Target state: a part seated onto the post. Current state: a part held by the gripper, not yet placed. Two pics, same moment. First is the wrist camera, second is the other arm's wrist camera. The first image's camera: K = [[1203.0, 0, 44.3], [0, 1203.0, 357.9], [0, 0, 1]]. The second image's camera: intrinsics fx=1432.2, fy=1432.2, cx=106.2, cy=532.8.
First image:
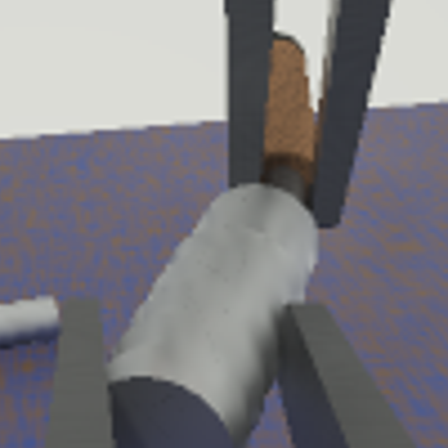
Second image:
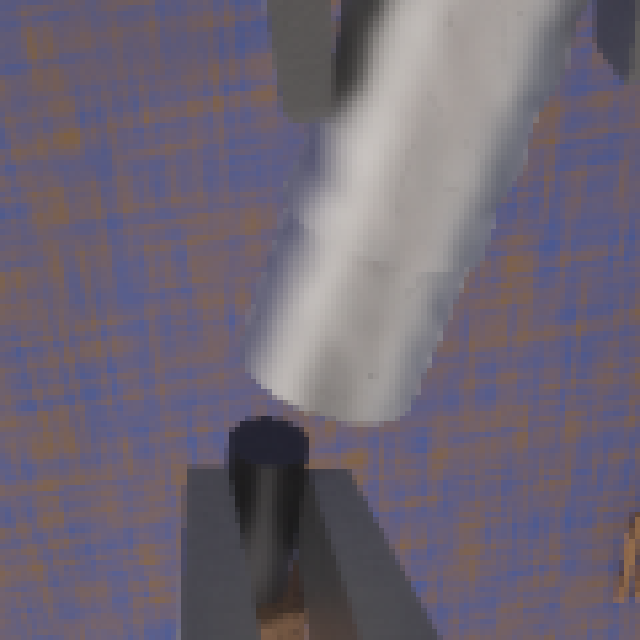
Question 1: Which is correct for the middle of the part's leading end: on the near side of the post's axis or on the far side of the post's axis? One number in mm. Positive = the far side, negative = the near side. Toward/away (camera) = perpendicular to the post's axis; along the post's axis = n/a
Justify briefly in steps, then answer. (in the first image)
The first image: leading end at [259, 239], post at [284, 233]
The second image: leading end at [325, 373], post at [269, 441]
Let g be the gap along the axis, d the offset away from the first image's camera, and s the offset to the right in the first image
s ≈ -4.2 mm
In the first image it looks 0.7 mm out along the axis: 0.37 g + 0.93 d + 0.02 s = 0.7
In the second image it looks 8.1 mm out along the axis: 0.8 g + 0.58 d - 0.16 s = 8.1
Solving: g = 12.2 mm, d = -4.0 mm
Final answer: -4.0

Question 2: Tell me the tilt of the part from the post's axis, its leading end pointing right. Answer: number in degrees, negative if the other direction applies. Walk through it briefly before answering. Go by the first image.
Leading end at [259, 239]
50 mm back along its center line: [179, 396]
If it were straight, that would be at [259, 385]
The difference has a component of 80.6 px left
At about 7.67 px/mm, that's 80.6 / 7.67 = 10.5 mm
Its rear end leans asin(10.5 / 50) = 12° that way, so its leading end points right
Final answer: 12

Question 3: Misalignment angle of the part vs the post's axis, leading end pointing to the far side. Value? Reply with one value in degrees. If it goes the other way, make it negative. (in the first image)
-3
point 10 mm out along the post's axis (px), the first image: [285, 255]
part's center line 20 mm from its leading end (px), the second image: [388, 207]
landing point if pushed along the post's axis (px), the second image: [312, 460]
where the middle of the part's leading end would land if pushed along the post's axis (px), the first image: [258, 213]

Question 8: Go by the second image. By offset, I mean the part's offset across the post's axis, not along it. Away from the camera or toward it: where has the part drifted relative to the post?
Toward it

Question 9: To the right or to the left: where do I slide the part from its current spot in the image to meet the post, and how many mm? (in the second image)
To the left, 5.2 mm

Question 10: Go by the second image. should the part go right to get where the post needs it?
no

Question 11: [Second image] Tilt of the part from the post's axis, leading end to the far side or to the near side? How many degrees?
6° to the near side

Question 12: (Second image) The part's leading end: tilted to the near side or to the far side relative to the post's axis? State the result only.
near side
